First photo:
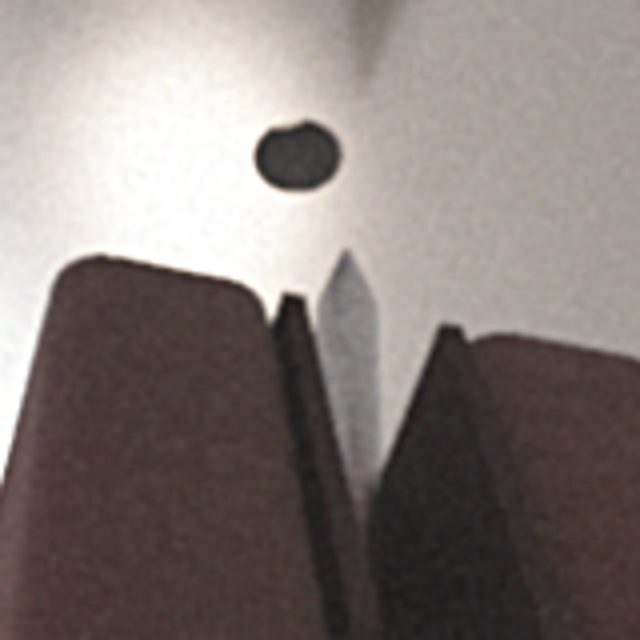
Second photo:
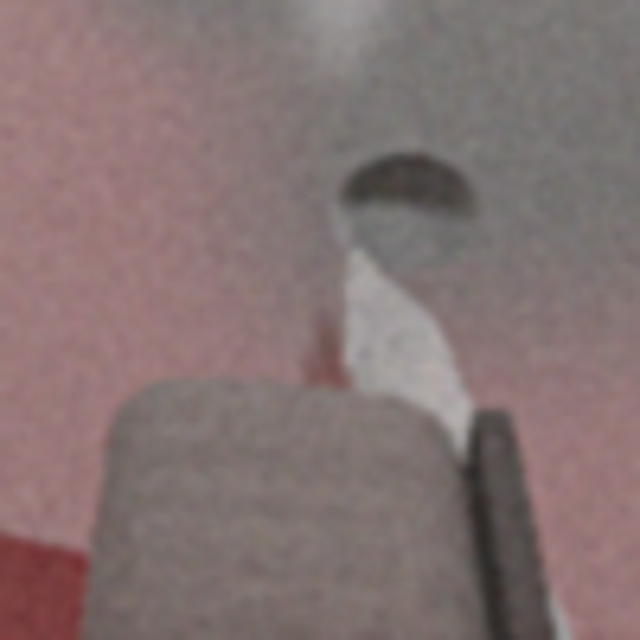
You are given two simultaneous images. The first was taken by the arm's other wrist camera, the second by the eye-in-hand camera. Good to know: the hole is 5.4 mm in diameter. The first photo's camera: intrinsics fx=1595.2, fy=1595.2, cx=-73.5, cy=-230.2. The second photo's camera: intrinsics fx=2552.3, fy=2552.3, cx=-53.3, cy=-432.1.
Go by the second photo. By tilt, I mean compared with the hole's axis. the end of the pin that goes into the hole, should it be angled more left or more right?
right
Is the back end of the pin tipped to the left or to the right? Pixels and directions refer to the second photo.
right
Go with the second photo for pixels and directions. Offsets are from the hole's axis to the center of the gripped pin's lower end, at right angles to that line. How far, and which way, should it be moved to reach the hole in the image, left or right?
2.0 mm right
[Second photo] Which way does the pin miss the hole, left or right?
left
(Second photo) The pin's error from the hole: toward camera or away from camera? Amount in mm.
Toward camera, 2.5 mm.
